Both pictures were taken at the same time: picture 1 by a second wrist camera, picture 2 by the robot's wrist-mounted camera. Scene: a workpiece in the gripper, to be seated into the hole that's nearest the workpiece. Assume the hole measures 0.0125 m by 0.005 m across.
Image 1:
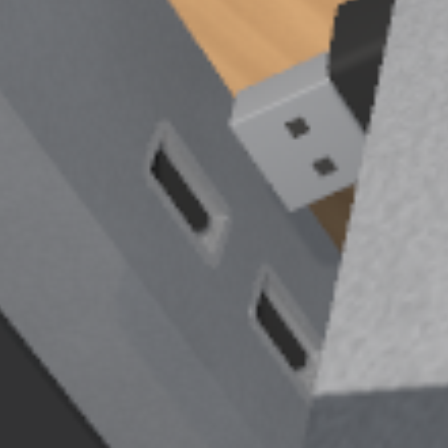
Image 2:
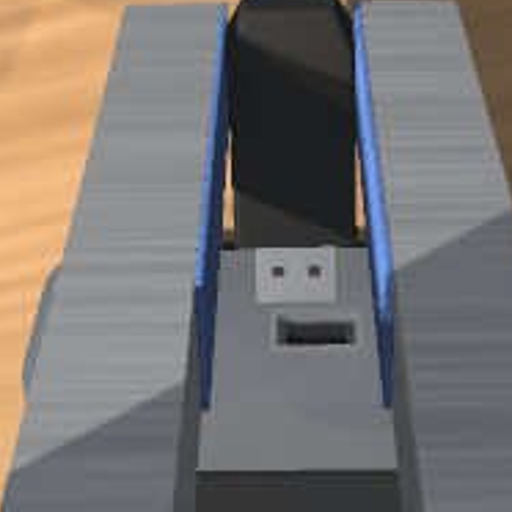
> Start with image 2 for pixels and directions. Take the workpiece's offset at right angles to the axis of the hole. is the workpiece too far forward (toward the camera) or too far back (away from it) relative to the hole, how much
too far forward, 1.8 mm

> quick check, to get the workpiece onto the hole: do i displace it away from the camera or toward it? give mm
away from the camera, 1.8 mm

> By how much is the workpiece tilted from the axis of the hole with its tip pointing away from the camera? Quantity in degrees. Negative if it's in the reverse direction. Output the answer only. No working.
-5

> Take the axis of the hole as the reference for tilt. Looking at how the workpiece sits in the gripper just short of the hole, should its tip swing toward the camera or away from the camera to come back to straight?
Its tip should swing 5° away from the camera.

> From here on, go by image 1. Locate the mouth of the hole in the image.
(188, 193)

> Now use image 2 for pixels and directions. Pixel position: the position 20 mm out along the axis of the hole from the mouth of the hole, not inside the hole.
(315, 231)

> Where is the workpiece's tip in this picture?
(297, 290)

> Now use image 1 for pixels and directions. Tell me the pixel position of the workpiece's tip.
(262, 152)

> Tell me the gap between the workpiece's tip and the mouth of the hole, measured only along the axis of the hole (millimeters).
10.5 mm

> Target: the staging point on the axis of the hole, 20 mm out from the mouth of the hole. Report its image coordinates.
(365, 127)

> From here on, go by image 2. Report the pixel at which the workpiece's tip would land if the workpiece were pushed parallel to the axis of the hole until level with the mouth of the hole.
(298, 340)

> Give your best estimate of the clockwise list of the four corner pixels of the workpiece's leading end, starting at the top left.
(258, 278), (336, 276), (337, 302), (257, 303)

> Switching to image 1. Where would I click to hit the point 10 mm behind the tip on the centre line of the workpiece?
(353, 111)

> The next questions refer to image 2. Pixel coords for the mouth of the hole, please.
(316, 329)

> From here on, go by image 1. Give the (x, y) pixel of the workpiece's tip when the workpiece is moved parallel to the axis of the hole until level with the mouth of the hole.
(168, 187)

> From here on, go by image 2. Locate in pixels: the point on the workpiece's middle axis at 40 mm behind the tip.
(290, 57)
